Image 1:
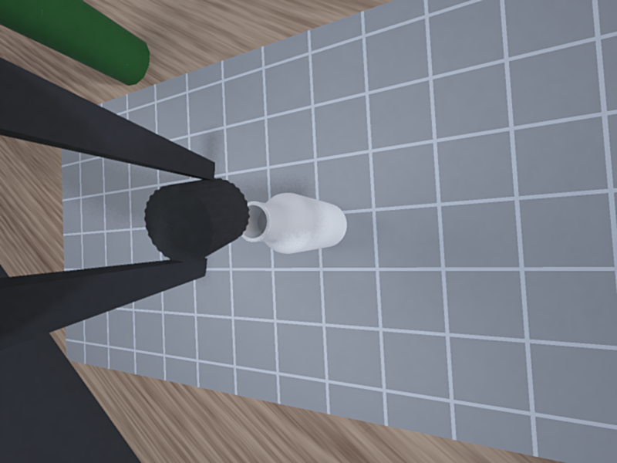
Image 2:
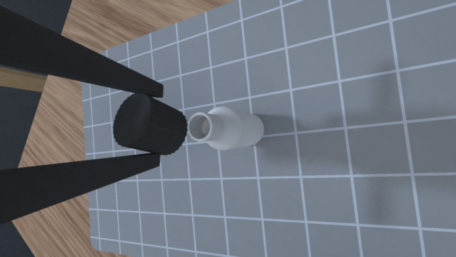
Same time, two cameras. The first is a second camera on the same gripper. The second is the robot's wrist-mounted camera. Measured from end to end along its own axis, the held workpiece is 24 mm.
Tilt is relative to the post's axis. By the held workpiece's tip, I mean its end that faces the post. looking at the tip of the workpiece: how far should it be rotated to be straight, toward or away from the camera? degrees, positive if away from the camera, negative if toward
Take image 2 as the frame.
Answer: +7°
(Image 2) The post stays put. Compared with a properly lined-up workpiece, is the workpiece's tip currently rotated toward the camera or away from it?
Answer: The tip is rotated 7° toward the camera.
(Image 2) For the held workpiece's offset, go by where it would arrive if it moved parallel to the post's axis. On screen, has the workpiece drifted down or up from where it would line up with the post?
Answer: Down
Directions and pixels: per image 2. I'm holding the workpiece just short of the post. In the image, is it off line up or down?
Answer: down
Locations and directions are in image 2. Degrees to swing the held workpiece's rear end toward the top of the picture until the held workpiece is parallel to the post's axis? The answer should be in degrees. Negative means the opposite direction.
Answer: -14
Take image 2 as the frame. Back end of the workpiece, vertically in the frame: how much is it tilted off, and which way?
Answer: 14°, up
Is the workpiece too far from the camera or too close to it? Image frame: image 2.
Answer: Too far from the camera, by 2.5 mm.
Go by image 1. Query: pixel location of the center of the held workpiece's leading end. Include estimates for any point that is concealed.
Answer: (219, 210)
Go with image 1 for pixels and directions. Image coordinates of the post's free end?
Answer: (252, 221)
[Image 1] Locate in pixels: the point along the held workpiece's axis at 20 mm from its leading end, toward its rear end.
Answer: (186, 222)
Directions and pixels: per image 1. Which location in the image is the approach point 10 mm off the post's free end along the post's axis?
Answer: (240, 221)
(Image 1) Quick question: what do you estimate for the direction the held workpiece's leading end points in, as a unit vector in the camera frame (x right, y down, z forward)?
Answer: [0.28, -0.25, 0.93]
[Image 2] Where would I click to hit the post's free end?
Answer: (199, 126)
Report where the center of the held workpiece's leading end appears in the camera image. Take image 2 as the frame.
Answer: (169, 132)
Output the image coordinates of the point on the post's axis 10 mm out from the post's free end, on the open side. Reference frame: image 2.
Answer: (191, 126)
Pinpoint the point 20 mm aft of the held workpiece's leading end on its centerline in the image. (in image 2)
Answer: (139, 121)
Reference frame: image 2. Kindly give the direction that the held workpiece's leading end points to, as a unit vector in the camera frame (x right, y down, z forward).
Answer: [0.48, 0.26, 0.84]
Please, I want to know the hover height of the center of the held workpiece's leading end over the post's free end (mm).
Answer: 27.8 mm
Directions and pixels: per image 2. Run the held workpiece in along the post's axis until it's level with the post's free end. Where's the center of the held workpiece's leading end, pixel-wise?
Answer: (196, 132)
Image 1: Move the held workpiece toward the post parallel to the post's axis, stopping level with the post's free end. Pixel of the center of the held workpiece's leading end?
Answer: (257, 214)
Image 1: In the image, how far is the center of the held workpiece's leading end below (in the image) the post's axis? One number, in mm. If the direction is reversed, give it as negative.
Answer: -3.7
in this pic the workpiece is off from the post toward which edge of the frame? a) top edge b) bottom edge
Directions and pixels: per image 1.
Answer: a
